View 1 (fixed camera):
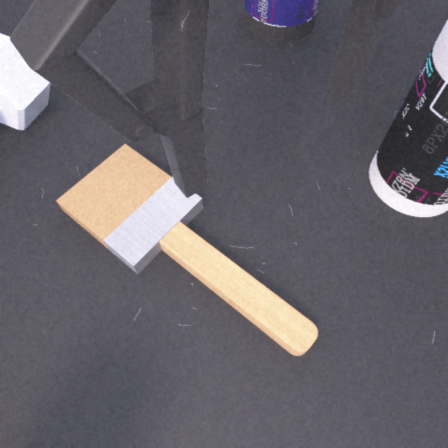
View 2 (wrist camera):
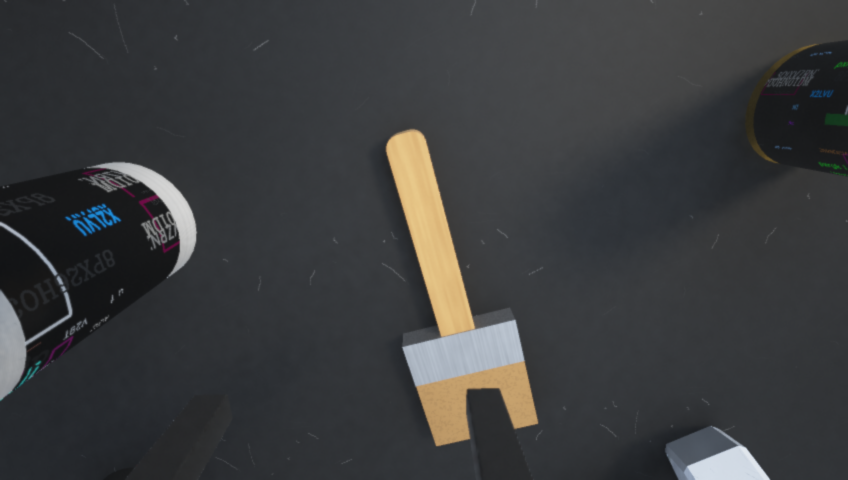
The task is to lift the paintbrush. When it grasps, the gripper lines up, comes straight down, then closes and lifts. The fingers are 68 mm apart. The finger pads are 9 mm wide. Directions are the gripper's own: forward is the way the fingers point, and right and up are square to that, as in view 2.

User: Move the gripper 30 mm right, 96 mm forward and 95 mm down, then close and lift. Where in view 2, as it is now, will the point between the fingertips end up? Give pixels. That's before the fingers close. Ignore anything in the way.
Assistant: (437, 416)

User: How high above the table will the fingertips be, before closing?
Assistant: 5 mm

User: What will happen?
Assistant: A finger hits the paintbrush on the way in.

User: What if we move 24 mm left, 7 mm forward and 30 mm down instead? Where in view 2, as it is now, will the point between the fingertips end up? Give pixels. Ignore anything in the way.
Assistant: (286, 465)

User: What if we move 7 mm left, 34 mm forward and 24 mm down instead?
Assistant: (349, 391)

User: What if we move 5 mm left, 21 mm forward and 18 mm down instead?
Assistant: (347, 402)

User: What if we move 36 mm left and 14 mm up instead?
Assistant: (214, 366)

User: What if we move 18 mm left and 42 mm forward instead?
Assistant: (317, 327)

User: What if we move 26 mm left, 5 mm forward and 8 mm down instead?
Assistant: (267, 415)
